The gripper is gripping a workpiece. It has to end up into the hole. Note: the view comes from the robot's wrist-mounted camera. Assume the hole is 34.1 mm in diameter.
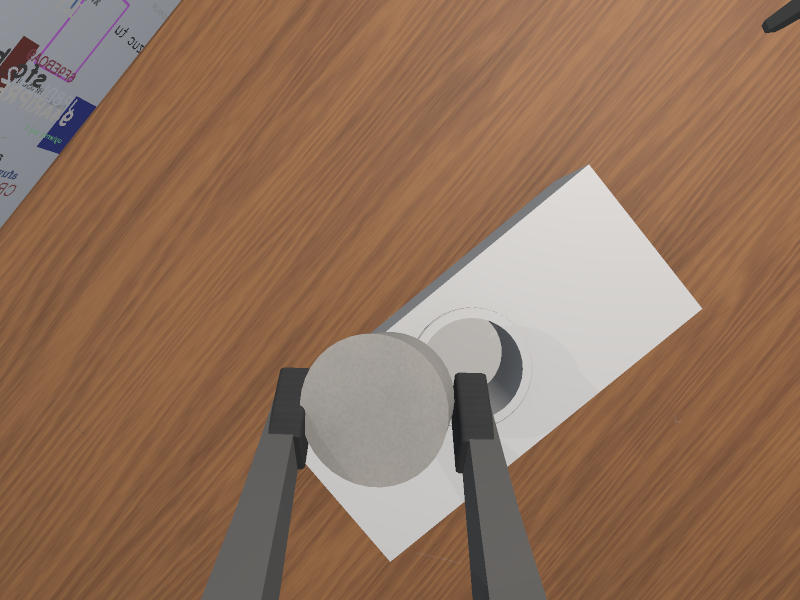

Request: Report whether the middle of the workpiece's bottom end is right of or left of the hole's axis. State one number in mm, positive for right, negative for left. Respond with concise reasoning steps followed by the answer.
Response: Leading end at (404, 384), hole at (471, 369)
Gap along the axis ≈ 23.2 mm
Pushed straight in, it lands at (402, 369)
Its miss has a component of 68.8 px left
Scale that way ≈ 3.03 px/mm
Offset = 68.8 / 3.03 = 22.7 mm
Answer: -22.7

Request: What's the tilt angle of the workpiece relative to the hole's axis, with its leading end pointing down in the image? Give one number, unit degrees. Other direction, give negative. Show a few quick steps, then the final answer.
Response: Leading end at (404, 384)
30 mm back along its center line: (377, 406)
If it were straight, that would be at (408, 411)
The difference has a component of 4.8 px up in the image
At about 4.18 px/mm, that's 4.8 / 4.18 = 1.1 mm
Its rear end leans asin(1.1 / 30) = 2° that way, so its leading end points down in the image
Answer: 2

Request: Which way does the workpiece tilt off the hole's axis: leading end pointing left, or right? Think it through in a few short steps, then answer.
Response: Leading end at (404, 384)
30 mm back along its center line: (377, 406)
If it were straight, that would be at (408, 411)
The difference has a component of 30.7 px left
At about 4.25 px/mm, that's 30.7 / 4.25 = 7.2 mm
Its rear end leans asin(7.2 / 30) = 14° that way, so its leading end points right
Answer: Right

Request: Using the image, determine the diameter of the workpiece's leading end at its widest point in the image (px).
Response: 90

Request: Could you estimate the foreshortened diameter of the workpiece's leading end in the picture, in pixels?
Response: 86

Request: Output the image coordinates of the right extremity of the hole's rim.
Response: (522, 369)

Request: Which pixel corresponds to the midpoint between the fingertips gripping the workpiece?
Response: (383, 387)

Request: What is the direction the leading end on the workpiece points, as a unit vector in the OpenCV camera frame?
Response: [0.22, -0.02, 0.97]

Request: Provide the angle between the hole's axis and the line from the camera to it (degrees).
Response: 14

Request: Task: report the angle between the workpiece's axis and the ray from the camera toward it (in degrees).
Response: 16
